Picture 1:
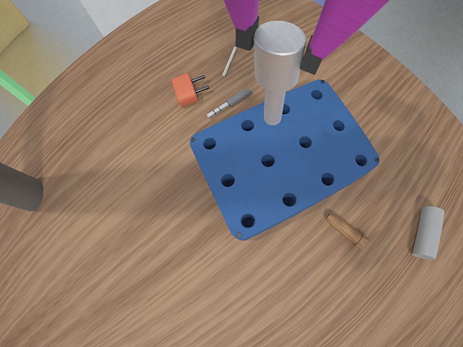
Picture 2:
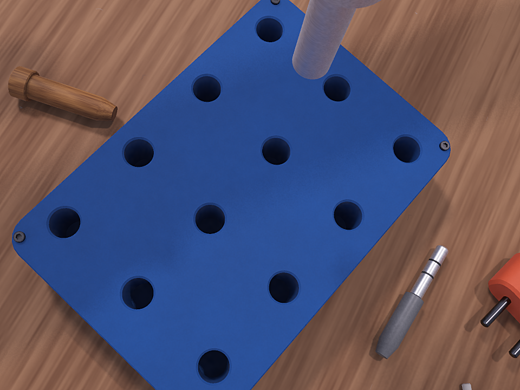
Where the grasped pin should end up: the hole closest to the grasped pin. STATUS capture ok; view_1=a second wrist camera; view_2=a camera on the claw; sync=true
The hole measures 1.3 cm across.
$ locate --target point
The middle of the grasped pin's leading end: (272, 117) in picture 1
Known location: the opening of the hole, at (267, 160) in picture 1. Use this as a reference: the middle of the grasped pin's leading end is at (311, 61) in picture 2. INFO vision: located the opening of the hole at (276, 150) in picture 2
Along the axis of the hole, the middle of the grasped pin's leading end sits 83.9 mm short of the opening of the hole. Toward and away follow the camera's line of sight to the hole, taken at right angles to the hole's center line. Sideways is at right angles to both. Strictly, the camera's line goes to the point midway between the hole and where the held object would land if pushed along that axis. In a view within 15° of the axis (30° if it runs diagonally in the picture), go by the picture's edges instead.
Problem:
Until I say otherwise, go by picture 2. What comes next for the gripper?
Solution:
It's lined up and straight, so push it straight in.
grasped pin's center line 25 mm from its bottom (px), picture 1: (274, 96)
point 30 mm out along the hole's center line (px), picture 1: (269, 148)
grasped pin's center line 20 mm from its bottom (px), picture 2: (324, 26)
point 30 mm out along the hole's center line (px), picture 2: (285, 126)
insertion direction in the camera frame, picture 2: [-0.10, 0.24, 0.97]
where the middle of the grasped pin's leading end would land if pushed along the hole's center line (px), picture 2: (276, 150)
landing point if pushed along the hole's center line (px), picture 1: (267, 160)
